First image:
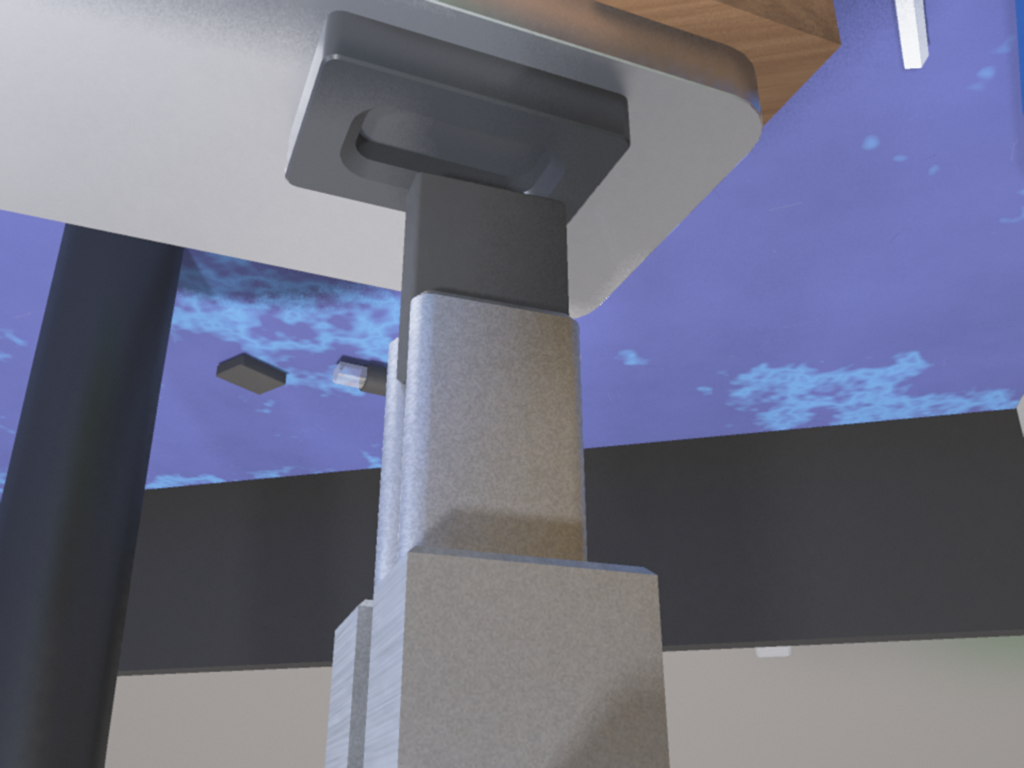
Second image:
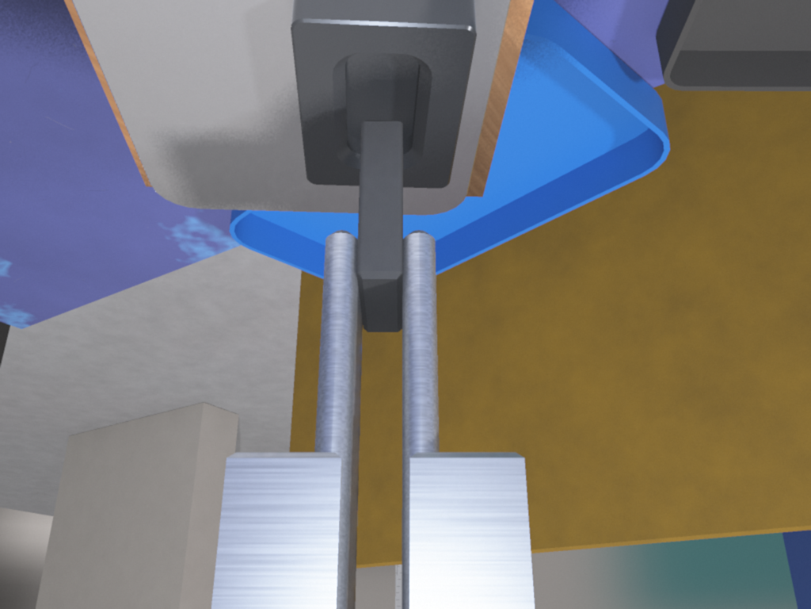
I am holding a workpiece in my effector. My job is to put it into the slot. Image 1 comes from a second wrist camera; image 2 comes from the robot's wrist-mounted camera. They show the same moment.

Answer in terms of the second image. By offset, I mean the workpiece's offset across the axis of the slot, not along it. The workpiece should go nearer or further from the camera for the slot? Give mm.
Nearer, 5 mm.
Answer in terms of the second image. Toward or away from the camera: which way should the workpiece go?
Toward the camera
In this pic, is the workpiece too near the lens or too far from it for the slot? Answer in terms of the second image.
Too far
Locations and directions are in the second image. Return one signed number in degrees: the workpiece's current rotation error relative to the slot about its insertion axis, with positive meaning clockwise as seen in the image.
-3
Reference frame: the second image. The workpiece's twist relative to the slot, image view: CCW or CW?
CCW
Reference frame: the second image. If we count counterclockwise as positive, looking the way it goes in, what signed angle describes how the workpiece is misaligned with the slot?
3°
